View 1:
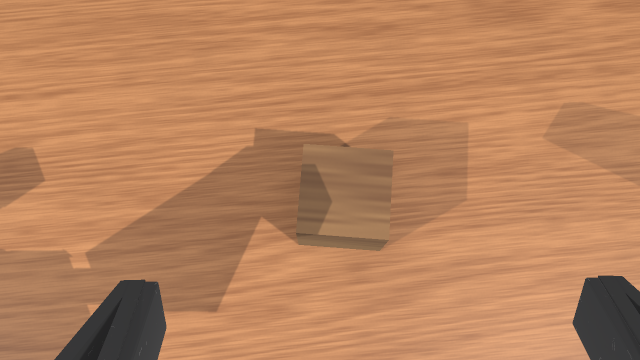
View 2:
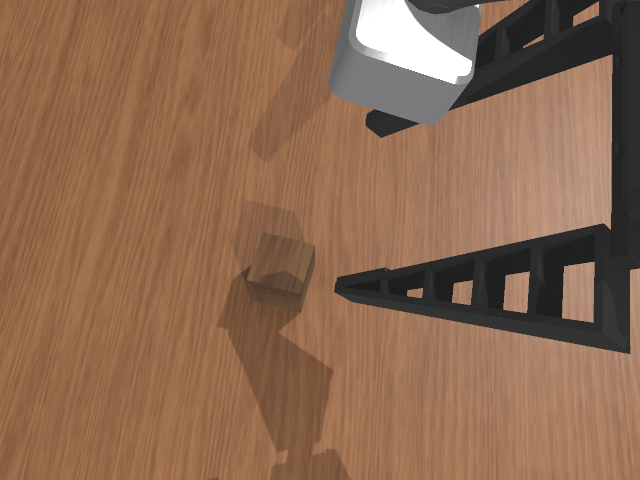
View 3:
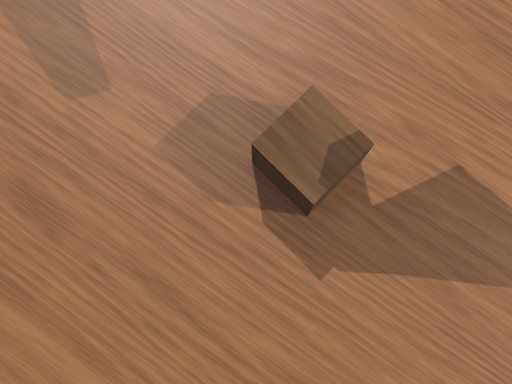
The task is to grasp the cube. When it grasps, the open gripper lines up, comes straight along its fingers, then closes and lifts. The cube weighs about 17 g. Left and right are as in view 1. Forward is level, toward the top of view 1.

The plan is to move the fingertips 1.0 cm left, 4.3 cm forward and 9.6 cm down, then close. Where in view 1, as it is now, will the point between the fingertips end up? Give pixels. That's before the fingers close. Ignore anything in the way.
[316, 188]

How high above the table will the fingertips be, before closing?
1.7 cm

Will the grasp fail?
No.
